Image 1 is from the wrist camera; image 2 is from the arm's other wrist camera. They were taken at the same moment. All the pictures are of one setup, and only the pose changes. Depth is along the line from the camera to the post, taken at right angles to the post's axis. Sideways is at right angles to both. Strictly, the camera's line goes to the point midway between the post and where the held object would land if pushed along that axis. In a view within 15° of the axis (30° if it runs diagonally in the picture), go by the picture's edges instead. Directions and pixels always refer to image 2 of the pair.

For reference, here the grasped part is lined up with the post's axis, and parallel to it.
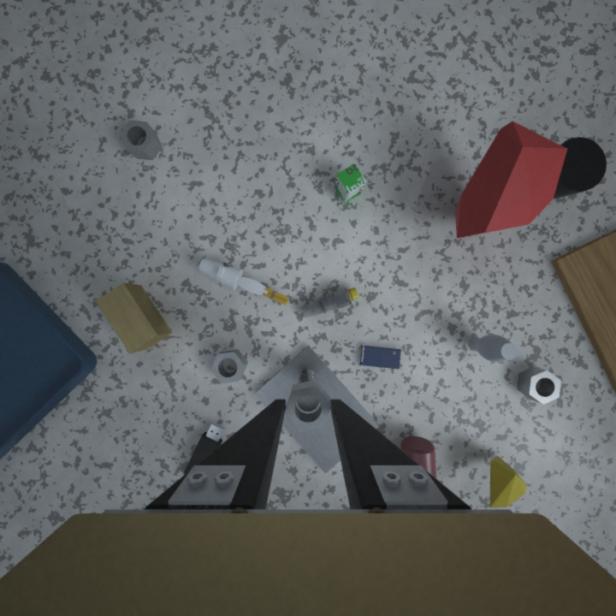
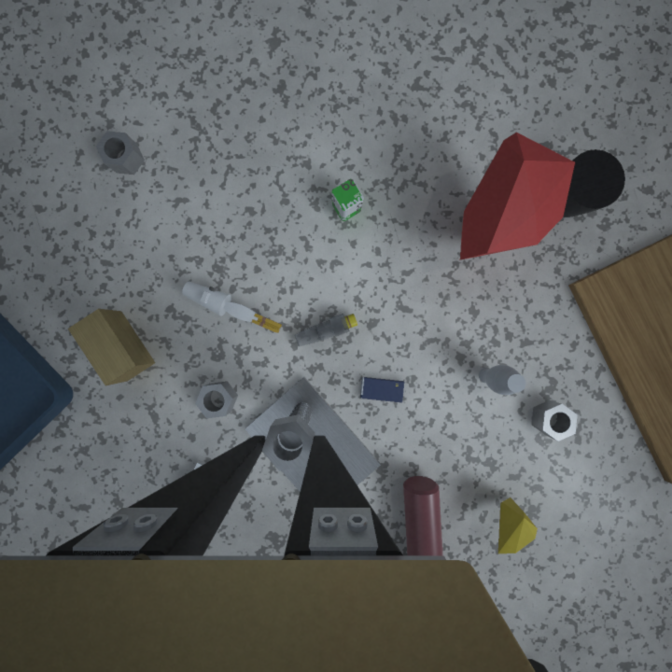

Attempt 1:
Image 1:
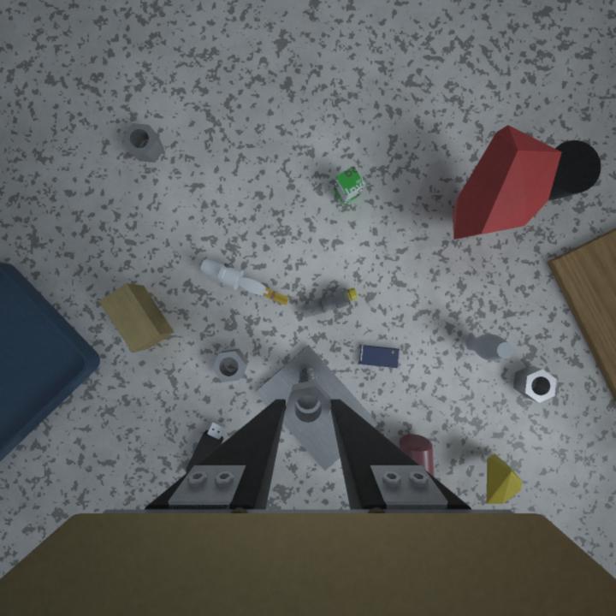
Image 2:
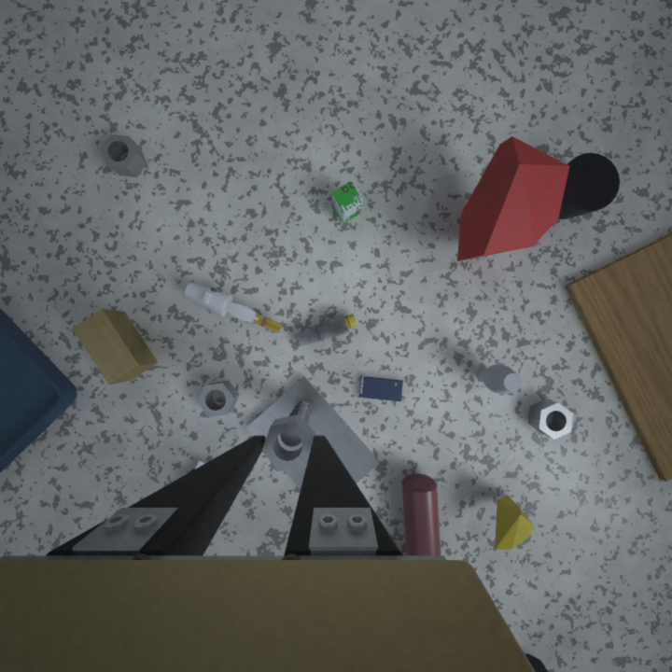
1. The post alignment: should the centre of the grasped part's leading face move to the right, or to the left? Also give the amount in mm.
Left, 0.2 mm

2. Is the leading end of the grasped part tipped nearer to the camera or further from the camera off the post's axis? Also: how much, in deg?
0°

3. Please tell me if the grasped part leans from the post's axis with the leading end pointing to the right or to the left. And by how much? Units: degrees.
0°

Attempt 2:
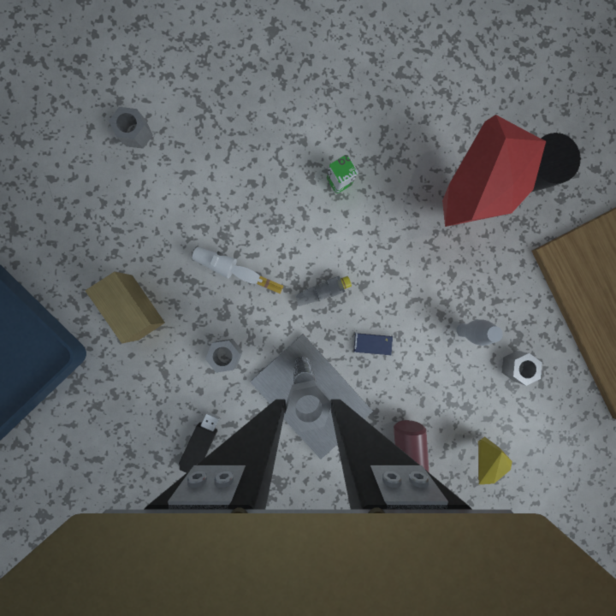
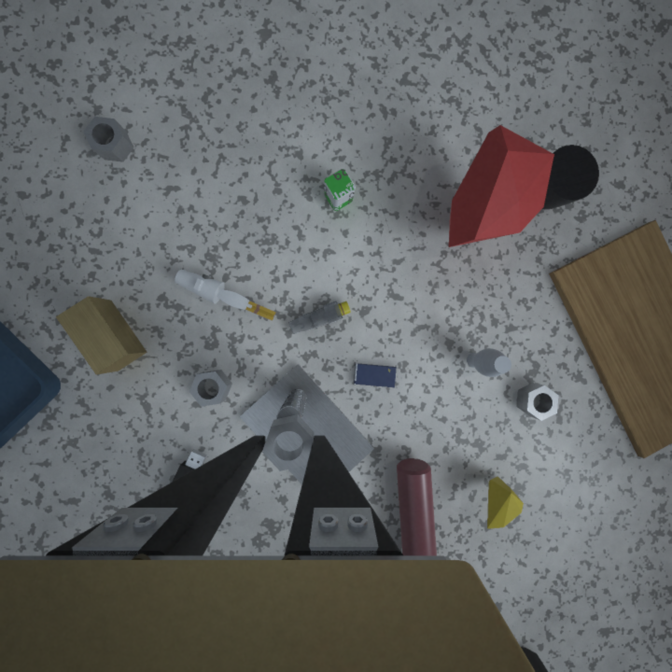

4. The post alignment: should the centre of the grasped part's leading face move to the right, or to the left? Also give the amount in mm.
Left, 4.6 mm

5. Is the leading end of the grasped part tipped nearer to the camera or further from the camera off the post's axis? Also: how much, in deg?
Further, 1°

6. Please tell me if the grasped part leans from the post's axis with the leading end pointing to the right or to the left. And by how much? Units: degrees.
Left, 2°
